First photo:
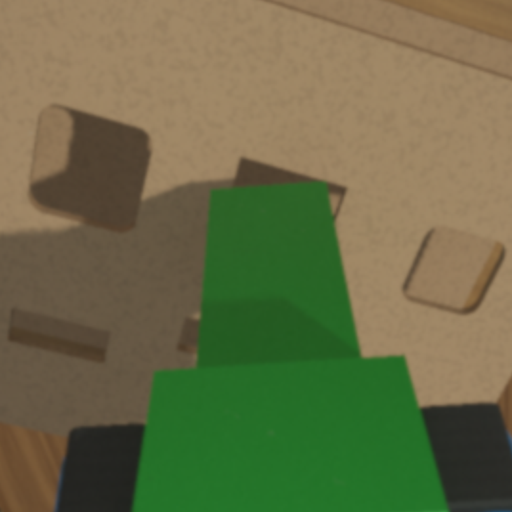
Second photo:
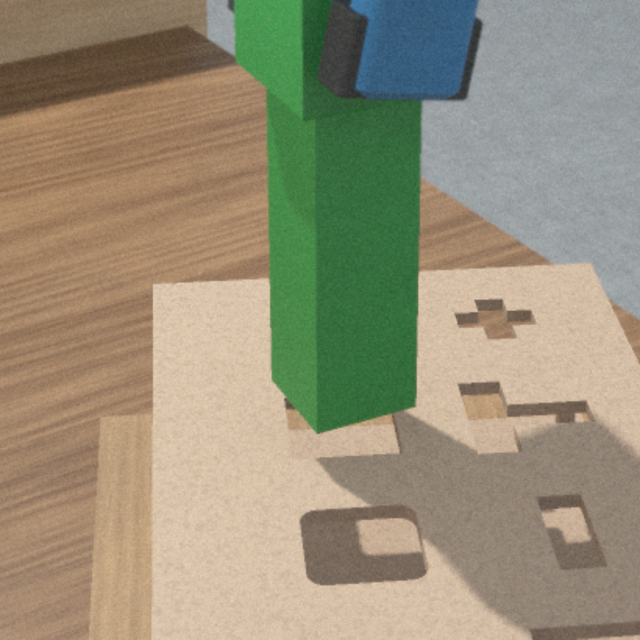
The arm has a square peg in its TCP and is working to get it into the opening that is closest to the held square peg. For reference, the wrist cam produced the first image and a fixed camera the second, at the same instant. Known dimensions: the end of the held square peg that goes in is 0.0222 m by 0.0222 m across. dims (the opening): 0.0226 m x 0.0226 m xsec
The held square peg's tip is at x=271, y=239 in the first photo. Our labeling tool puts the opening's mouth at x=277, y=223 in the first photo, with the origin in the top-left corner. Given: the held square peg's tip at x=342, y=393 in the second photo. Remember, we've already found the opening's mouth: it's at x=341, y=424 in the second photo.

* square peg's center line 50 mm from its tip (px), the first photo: x=279, y=376
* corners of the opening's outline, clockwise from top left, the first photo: x=240, y=156, x=348, y=187, x=311, y=284, x=211, y=257
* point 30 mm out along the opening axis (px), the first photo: x=282, y=291
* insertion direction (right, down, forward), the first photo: [0.00, -0.61, 0.79]
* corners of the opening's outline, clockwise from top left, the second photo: x=284, y=397, x=389, y=392, x=402, y=452, x=291, y=459
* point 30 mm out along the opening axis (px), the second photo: x=341, y=298
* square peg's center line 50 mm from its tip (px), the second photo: x=342, y=173
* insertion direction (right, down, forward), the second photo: [0.00, 0.93, 0.38]
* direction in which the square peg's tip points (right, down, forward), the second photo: [0.00, 0.93, 0.38]
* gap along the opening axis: 9 mm
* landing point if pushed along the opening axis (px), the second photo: x=342, y=429
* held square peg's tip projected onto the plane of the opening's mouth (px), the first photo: x=270, y=221

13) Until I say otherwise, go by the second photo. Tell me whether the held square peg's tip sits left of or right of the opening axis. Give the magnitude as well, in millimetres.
0 mm

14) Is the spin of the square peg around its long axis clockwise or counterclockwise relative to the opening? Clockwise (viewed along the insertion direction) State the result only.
counterclockwise

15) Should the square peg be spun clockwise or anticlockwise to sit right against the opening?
clockwise

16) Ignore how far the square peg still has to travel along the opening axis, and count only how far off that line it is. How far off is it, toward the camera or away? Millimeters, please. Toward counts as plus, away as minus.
+2 mm

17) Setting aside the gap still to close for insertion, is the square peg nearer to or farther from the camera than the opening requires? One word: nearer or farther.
nearer

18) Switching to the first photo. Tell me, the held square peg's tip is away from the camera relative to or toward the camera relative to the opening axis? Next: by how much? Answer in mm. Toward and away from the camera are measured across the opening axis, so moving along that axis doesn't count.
toward, 1 mm

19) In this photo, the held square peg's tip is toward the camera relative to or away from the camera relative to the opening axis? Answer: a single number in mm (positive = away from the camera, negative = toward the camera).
-1

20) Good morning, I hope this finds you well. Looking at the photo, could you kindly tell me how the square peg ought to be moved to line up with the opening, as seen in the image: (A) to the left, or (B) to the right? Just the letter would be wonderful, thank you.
B

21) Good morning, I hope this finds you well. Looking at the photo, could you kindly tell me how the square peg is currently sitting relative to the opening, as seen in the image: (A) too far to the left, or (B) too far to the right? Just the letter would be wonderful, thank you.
A
